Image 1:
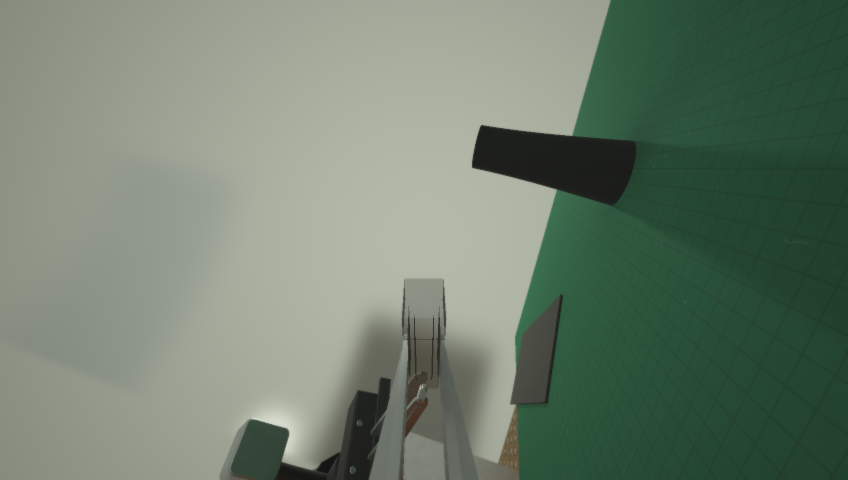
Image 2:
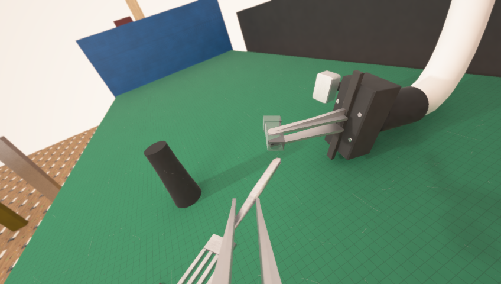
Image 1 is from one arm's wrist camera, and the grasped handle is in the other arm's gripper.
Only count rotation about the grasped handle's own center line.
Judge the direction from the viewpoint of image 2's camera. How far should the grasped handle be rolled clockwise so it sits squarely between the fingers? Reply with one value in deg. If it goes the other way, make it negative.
+17

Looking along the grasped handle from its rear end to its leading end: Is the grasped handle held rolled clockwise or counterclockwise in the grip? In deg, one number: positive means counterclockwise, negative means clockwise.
+17

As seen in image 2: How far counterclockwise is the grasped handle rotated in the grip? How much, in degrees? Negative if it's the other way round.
+17
